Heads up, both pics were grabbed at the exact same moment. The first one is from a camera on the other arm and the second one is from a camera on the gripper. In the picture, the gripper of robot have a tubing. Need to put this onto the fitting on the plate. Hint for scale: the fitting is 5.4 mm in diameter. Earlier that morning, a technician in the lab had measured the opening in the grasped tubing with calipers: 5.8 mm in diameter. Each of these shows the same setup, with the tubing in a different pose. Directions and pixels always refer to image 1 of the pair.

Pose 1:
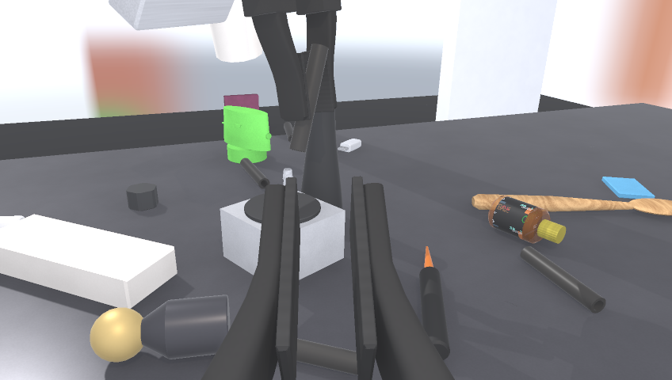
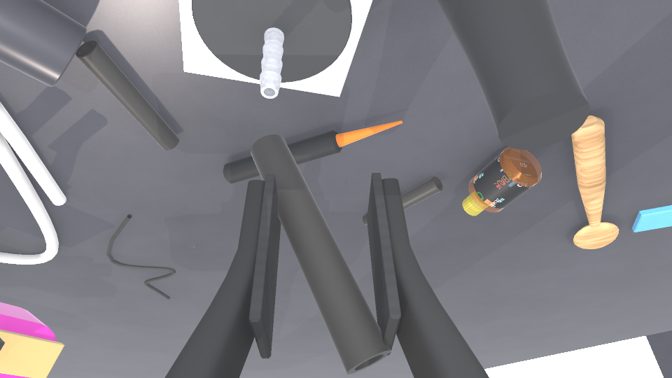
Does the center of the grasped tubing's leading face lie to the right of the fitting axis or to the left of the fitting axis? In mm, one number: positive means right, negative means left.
5.1

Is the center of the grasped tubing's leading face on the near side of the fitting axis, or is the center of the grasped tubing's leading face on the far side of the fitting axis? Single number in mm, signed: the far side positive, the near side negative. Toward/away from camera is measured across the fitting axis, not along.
-4.4

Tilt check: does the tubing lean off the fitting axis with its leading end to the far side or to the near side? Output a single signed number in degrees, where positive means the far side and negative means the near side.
-19

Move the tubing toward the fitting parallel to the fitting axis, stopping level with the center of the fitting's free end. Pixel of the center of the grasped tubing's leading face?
[297, 172]

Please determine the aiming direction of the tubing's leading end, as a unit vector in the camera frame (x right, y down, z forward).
[-0.22, 0.98, 0.04]

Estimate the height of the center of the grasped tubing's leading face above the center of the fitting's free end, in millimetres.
11.5 mm

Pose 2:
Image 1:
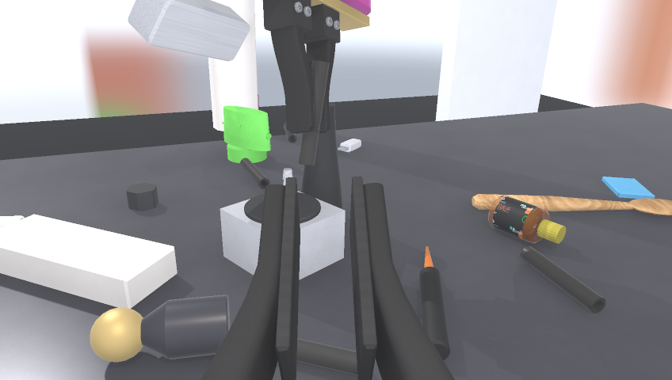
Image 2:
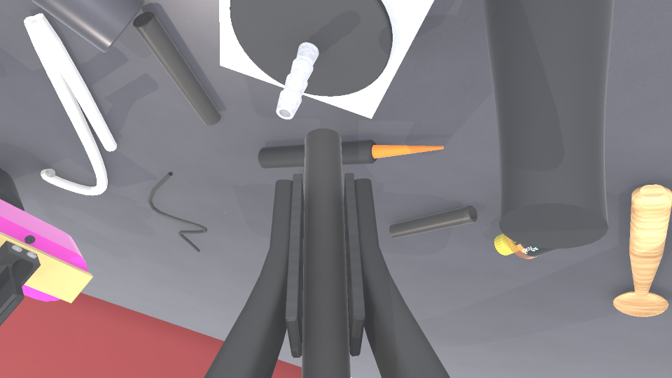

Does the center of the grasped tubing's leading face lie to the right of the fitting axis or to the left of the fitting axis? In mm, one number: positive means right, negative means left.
9.7

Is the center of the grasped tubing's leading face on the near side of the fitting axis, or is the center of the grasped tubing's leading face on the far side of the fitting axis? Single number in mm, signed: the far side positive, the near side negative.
4.7

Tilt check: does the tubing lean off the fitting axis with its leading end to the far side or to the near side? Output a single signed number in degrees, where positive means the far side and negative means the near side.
-12

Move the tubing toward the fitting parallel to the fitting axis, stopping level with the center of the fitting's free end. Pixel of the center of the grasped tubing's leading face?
[306, 166]

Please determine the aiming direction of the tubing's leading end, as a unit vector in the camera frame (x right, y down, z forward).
[-0.15, 0.97, 0.16]

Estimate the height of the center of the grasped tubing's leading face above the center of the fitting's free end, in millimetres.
1.2 mm

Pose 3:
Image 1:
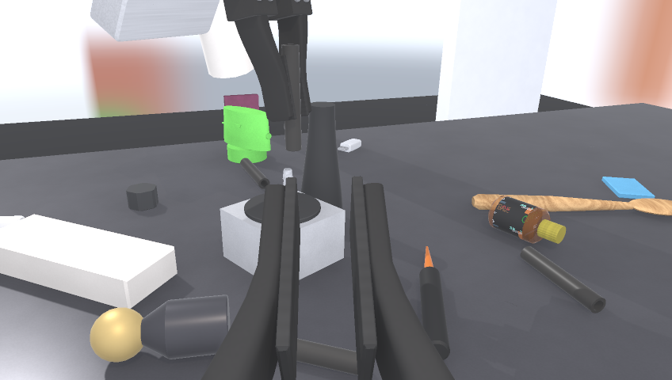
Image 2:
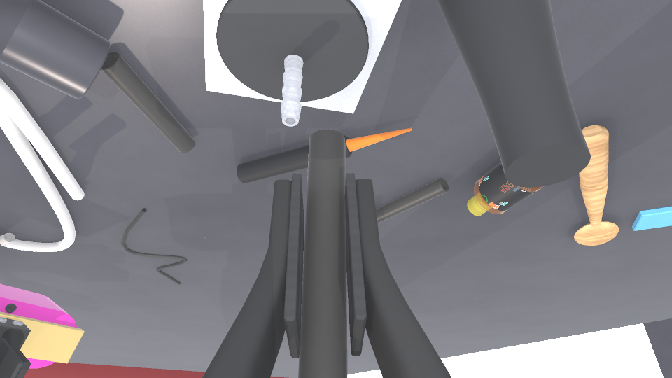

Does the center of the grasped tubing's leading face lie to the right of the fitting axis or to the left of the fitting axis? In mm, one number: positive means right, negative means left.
3.3

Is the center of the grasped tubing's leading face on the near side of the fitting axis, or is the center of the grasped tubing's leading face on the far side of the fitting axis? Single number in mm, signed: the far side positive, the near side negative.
9.3

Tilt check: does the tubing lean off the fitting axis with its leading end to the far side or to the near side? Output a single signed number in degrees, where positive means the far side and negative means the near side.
0

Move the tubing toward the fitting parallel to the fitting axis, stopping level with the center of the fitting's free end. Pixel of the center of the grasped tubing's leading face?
[293, 163]

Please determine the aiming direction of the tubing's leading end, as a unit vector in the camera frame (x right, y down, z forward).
[0.00, 0.92, 0.39]

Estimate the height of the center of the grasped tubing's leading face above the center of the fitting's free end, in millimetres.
8.1 mm

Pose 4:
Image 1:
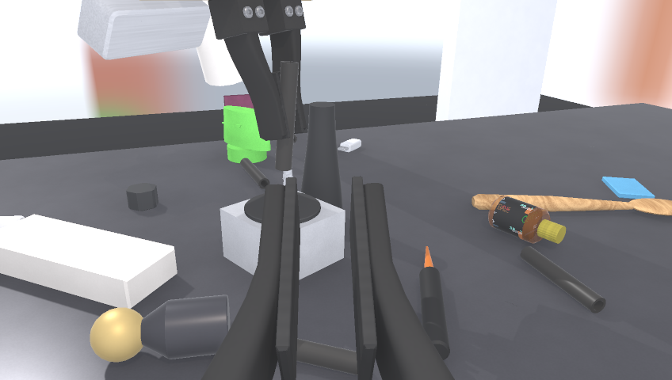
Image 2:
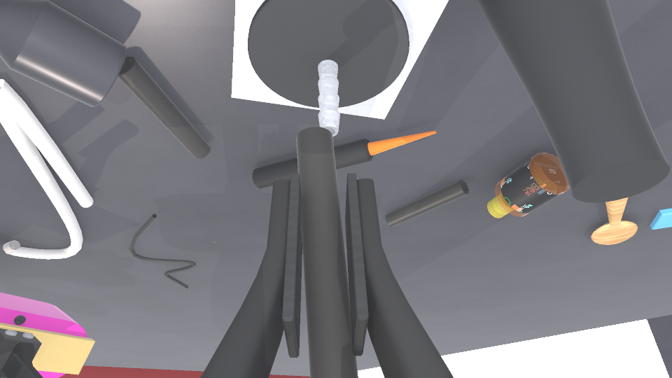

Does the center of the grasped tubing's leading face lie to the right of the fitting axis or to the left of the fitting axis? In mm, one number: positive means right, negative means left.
-2.3

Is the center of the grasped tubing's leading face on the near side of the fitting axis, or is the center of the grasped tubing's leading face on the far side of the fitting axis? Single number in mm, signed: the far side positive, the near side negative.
-2.9

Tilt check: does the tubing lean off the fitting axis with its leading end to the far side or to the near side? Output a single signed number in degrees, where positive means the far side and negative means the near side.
-1

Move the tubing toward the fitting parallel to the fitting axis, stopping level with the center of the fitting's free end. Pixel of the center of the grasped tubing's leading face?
[283, 171]

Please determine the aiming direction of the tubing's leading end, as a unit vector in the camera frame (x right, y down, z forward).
[-0.10, 0.93, 0.35]

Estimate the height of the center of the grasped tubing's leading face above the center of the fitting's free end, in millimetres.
1.5 mm

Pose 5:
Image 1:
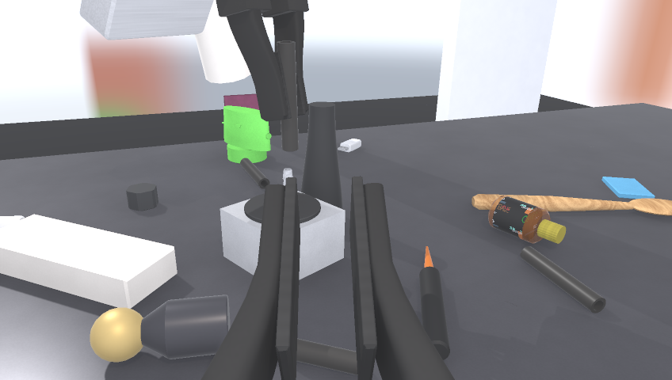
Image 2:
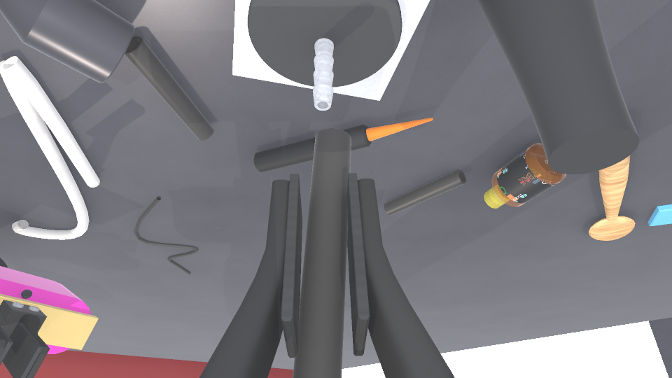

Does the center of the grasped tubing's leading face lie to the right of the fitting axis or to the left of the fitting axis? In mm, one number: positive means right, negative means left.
1.6

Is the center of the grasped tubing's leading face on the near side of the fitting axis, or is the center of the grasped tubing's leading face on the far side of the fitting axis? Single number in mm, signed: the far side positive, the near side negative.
2.3

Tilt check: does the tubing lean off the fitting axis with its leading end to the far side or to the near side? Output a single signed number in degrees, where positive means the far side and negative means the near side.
2

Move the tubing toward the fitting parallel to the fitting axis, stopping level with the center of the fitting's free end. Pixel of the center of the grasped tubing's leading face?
[290, 167]

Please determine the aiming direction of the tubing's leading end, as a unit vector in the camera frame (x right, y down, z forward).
[0.00, 0.91, 0.42]

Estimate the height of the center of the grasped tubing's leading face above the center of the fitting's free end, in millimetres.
10.4 mm
